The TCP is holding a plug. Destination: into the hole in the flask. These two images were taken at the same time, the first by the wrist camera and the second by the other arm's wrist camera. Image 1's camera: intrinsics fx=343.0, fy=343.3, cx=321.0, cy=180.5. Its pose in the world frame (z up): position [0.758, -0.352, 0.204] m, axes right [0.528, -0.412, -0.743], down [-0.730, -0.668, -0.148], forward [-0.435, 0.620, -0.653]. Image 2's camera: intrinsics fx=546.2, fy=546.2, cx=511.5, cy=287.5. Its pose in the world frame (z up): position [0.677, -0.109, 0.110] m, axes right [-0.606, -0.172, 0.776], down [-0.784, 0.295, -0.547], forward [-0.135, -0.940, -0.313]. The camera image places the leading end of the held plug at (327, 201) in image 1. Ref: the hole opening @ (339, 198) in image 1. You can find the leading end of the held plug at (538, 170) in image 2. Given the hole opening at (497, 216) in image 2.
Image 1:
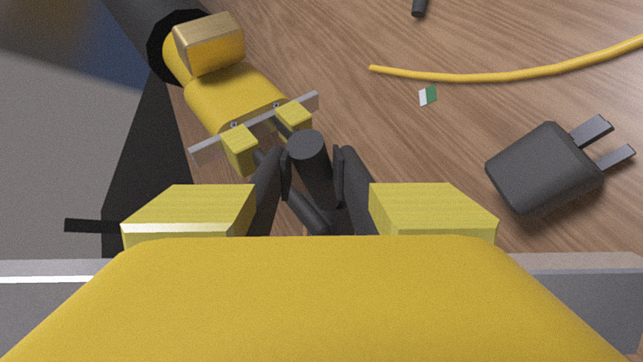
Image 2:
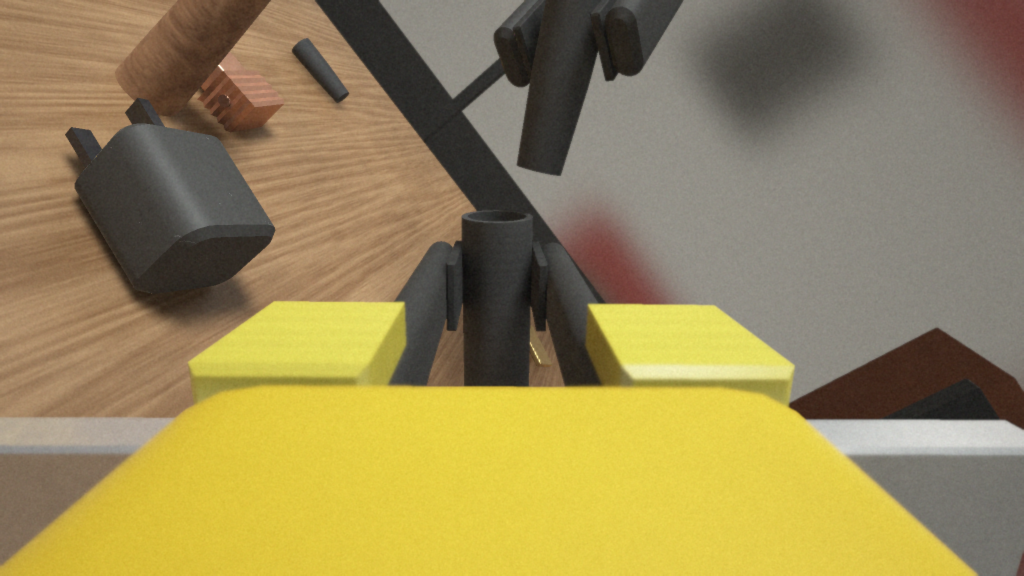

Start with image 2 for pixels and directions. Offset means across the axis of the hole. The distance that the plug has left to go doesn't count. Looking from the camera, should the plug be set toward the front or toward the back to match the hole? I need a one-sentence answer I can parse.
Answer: It should be set toward the front.
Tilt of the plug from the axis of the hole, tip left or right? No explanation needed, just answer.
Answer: Left
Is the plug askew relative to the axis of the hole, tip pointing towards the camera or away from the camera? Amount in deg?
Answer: 0.4° towards
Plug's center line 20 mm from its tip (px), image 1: (318, 178)
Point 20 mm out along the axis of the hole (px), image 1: (338, 173)
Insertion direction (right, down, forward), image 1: [0.05, 0.66, 0.75]
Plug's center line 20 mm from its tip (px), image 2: (557, 90)
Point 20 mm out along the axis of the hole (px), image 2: (497, 135)
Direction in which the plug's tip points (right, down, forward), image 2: [-0.22, 0.93, 0.29]
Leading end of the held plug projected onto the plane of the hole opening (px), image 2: (537, 213)
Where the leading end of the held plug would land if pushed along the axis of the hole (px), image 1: (328, 214)
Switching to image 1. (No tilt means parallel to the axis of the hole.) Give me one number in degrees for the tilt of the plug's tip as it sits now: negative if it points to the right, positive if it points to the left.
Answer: -9.8°
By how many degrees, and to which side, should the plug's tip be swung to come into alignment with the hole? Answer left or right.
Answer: 9.8 degrees, left
